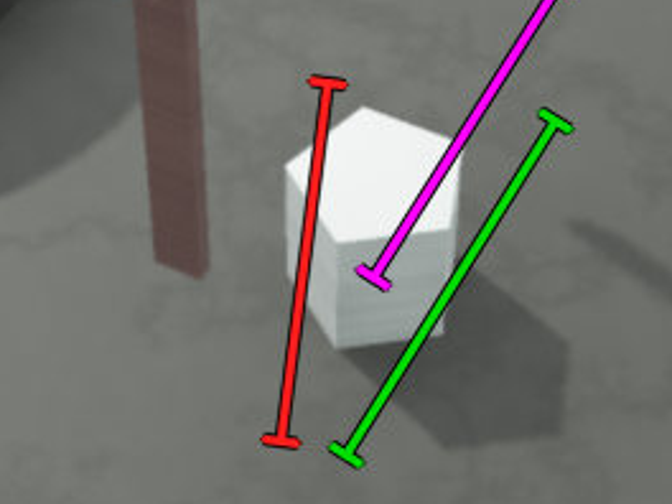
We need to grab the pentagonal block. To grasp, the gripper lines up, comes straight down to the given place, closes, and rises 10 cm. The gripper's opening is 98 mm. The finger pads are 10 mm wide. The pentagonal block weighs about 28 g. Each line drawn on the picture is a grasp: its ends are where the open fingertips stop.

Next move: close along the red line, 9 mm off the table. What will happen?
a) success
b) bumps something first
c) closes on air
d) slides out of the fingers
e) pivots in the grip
d
